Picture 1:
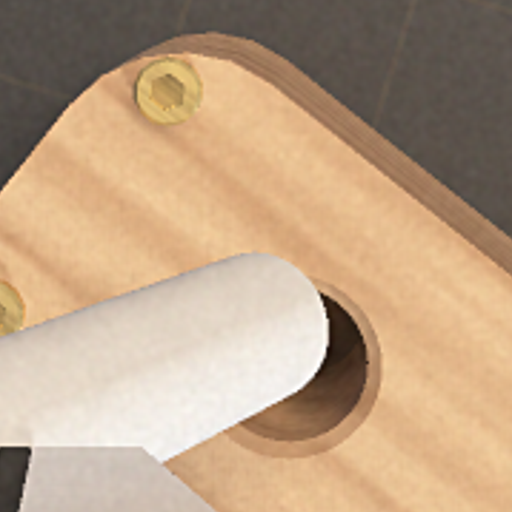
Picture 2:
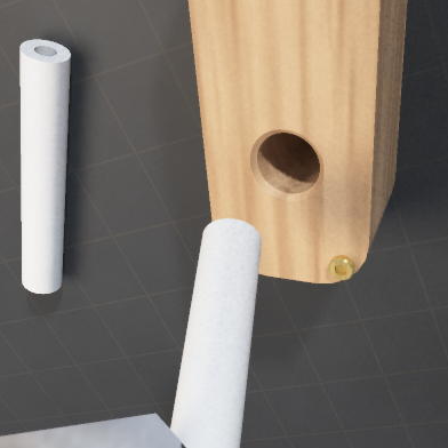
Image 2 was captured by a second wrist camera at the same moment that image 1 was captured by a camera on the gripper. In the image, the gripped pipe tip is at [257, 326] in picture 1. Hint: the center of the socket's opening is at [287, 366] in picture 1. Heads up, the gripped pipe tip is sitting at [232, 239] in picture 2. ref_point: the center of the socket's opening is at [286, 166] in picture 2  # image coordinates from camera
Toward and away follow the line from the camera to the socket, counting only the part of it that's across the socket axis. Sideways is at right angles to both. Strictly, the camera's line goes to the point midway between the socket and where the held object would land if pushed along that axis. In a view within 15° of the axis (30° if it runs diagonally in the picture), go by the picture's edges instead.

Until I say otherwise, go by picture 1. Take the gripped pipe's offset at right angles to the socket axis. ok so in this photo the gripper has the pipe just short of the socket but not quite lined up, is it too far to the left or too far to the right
too far to the left
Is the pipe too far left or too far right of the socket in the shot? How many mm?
Left, 1.4 mm
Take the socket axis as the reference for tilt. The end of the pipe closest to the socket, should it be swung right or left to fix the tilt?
It should be swung left.
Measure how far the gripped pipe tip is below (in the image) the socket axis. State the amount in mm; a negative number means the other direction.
-7.0
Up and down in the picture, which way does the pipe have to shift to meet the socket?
Down
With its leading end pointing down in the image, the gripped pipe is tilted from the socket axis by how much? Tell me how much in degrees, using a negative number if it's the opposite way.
0
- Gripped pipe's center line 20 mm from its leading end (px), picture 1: [135, 379]
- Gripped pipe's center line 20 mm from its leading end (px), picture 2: [220, 327]
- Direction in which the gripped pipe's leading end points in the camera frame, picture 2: [0.02, -0.83, 0.56]
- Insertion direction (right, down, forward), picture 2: [0.22, -0.63, 0.74]
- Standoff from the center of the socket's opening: 20.0 mm
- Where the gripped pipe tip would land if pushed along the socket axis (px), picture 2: [265, 188]
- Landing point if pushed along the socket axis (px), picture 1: [270, 280]
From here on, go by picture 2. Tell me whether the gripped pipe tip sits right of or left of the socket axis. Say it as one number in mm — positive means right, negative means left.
-1.1
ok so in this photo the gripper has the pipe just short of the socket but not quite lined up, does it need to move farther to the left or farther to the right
farther to the right
